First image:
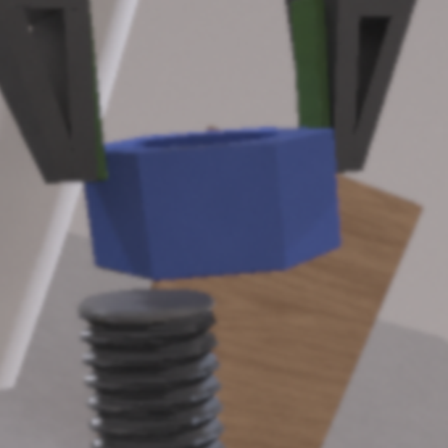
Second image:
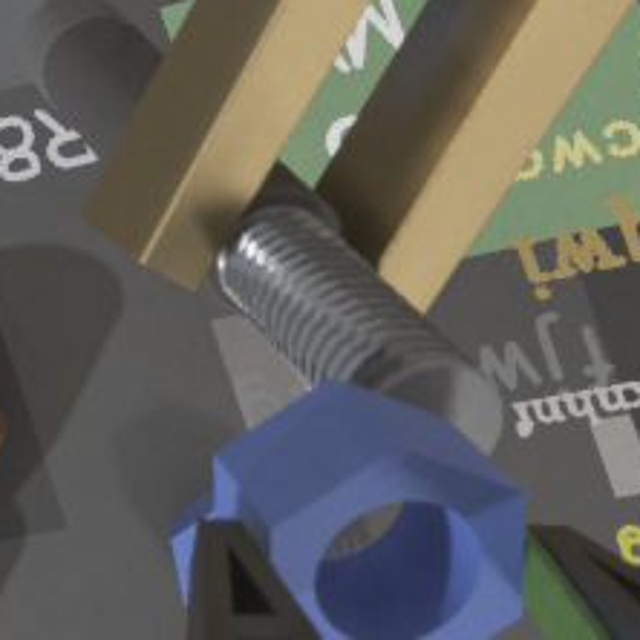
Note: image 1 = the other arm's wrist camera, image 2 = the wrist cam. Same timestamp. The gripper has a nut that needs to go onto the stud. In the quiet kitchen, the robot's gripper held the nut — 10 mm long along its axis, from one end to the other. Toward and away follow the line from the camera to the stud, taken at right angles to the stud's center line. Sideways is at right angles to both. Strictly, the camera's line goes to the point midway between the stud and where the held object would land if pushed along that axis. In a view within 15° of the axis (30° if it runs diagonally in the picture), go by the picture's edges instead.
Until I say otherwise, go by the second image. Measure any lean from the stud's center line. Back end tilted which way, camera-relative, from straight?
Away from the camera.
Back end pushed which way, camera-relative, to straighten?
Toward the camera.
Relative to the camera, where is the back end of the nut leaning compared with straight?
Away from the camera
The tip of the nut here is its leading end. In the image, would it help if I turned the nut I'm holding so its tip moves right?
Yes
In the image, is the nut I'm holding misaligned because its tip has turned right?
No
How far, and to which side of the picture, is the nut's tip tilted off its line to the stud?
2° to the left
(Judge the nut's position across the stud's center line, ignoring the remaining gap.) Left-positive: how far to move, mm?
-10.0 mm
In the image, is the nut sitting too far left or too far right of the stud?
Left
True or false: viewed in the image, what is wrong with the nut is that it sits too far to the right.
False
